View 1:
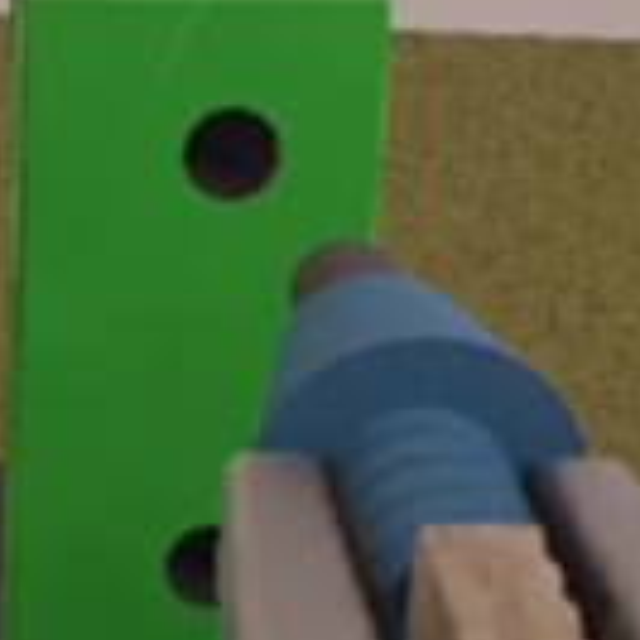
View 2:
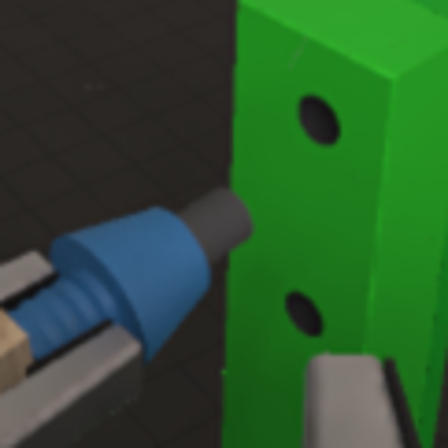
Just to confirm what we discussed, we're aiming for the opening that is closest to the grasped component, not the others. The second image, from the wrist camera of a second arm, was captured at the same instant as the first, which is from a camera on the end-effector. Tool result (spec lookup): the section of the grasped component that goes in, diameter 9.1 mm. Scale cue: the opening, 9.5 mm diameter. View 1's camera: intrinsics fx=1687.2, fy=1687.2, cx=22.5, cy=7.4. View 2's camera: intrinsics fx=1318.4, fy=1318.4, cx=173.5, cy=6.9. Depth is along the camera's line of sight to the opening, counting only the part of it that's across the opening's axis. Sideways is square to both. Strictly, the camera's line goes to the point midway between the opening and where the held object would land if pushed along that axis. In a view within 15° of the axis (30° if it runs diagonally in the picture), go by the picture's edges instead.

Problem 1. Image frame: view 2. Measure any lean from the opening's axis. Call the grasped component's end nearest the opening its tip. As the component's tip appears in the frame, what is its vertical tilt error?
Tip tilted up
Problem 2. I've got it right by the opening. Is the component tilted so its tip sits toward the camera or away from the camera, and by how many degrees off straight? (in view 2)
Tip toward the camera, 6°
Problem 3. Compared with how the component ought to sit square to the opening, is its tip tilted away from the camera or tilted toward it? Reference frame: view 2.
Toward it
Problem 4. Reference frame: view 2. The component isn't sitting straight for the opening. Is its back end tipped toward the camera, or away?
Away
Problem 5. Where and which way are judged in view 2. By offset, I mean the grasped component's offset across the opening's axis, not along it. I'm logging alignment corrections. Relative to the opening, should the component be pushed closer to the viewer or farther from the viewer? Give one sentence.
It should be pushed farther from the viewer.
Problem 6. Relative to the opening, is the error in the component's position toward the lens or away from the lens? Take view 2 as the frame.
Toward the lens
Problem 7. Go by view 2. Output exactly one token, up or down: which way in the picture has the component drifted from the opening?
down
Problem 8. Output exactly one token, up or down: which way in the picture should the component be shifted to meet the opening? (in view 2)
up
